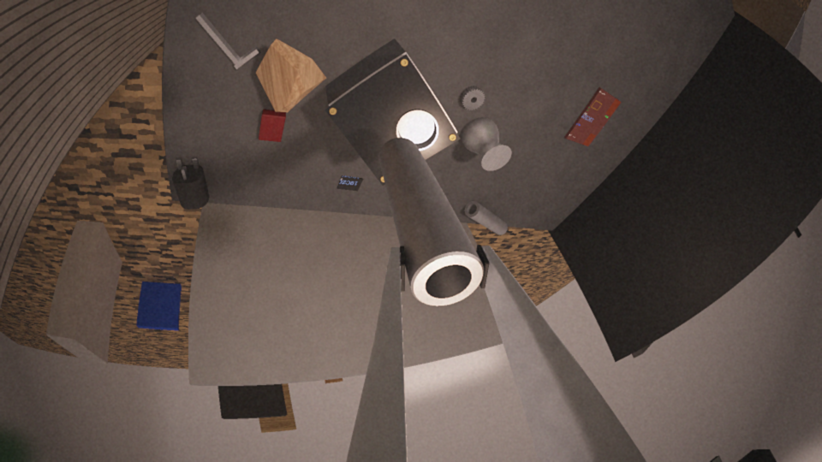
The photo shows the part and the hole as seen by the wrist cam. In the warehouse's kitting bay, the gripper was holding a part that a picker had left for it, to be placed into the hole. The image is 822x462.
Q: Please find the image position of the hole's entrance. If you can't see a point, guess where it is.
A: (417, 131)
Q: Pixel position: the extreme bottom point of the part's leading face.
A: (399, 174)
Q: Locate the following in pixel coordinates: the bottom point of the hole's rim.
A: (417, 149)
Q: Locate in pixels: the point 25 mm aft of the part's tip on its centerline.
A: (404, 170)
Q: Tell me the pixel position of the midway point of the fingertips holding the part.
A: (440, 258)
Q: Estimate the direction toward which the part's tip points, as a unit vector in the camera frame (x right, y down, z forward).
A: [-0.17, -0.58, 0.80]
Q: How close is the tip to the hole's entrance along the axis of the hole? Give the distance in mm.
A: Unclear when looking along the axis: probably 35 to 62 mm. A look from the side would settle it.
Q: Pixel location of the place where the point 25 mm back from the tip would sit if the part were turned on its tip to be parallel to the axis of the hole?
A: (399, 168)
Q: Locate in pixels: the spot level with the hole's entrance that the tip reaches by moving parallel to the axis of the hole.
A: (398, 142)
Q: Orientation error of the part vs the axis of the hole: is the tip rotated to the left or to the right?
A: Left
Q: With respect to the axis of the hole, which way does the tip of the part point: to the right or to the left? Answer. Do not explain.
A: Left
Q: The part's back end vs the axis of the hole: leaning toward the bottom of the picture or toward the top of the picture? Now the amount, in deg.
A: 5° down
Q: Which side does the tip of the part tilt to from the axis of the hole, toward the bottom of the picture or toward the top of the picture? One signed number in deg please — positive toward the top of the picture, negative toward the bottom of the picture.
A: 5
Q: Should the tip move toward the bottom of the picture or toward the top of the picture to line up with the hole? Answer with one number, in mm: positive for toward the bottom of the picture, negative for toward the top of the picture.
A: -10
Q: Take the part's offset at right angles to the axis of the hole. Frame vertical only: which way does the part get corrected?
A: Toward the top
